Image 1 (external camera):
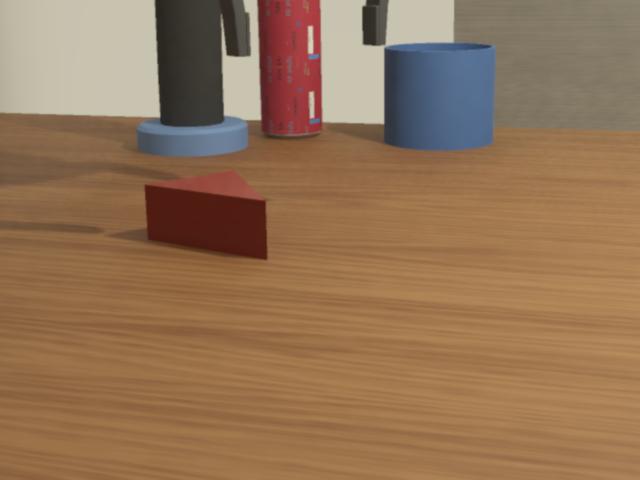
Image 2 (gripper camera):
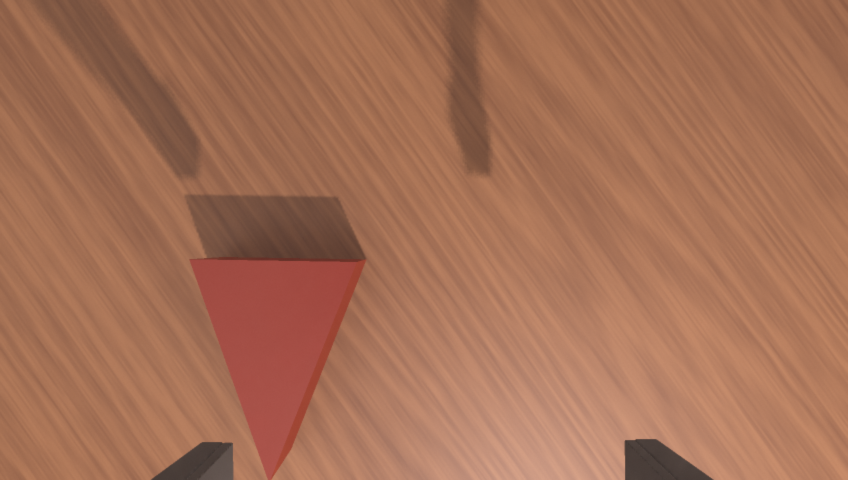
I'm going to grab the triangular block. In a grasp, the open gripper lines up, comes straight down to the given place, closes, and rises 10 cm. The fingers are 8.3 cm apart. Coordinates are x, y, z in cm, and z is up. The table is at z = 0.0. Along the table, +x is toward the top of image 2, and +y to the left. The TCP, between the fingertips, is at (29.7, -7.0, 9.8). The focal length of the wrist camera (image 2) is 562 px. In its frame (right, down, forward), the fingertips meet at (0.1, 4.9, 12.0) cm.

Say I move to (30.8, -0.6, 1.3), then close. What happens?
It's held firmly, and lifts cleanly.

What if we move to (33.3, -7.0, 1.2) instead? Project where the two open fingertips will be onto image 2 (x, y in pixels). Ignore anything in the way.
(314, 275) and (541, 273)

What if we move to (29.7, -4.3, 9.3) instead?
(119, 459) and (491, 456)

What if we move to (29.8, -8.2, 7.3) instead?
(312, 423) and (636, 421)

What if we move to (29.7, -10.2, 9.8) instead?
(383, 470) and (775, 467)

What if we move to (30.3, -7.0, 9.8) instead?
(234, 437) and (624, 434)

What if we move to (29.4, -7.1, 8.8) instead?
(250, 461) and (610, 459)

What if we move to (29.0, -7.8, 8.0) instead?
(289, 464) and (627, 462)
